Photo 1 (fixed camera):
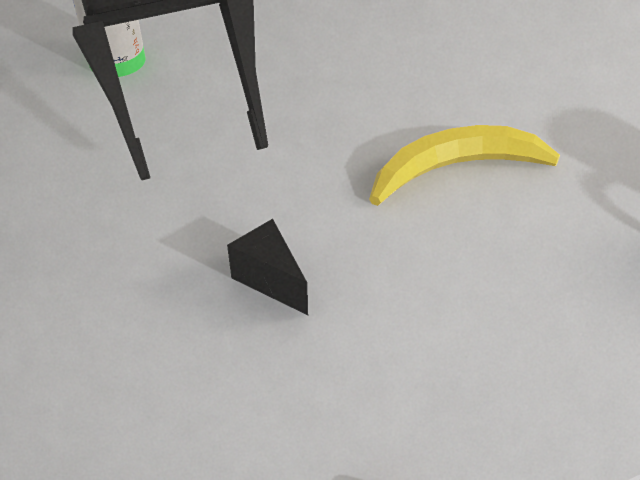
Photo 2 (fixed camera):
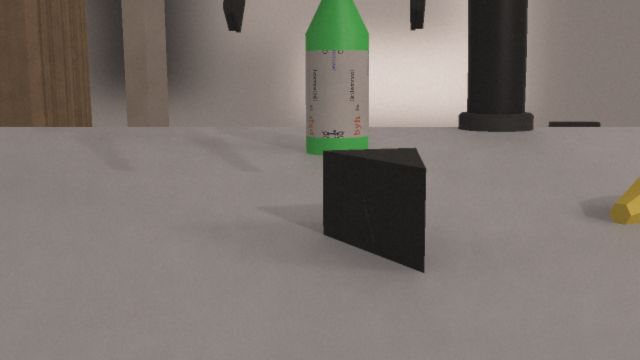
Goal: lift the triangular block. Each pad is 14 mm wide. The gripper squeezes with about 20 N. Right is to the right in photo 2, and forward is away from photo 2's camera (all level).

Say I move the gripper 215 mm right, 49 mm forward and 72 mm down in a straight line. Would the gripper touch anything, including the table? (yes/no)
no
